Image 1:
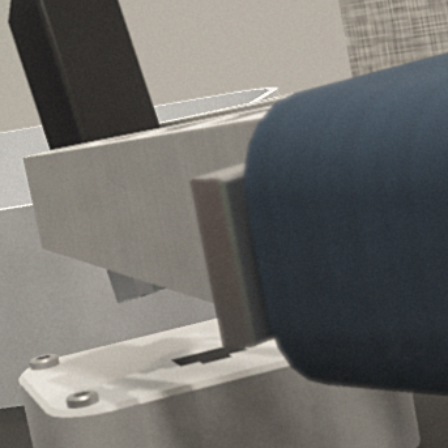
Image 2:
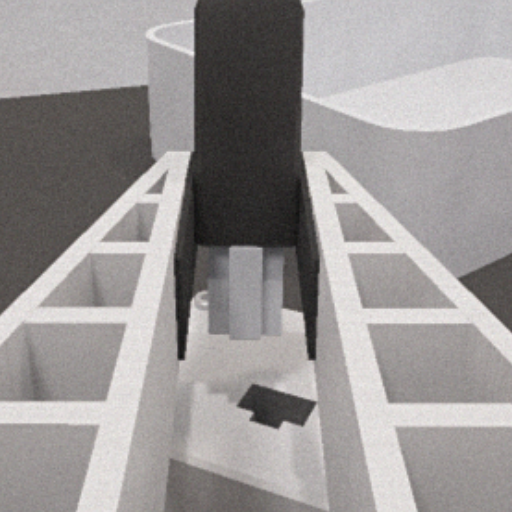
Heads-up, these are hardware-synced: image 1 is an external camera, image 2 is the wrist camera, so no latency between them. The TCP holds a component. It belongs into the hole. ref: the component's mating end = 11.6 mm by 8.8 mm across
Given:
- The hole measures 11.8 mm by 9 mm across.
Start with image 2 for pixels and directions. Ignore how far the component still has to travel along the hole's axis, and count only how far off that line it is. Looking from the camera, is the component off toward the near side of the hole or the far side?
Far side
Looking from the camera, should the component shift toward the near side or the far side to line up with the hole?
Near side
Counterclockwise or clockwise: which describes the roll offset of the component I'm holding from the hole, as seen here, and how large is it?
Counterclockwise, 24.4°.
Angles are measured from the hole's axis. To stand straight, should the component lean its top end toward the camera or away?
toward
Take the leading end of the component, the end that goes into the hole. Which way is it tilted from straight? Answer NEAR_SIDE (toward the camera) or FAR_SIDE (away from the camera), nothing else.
NEAR_SIDE
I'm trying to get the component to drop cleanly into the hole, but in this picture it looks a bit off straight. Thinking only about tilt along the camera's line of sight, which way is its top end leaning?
Away from the camera
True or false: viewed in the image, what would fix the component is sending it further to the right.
True
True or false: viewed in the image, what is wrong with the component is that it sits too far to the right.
False
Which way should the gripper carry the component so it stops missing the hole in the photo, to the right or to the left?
It should carry it to the right.
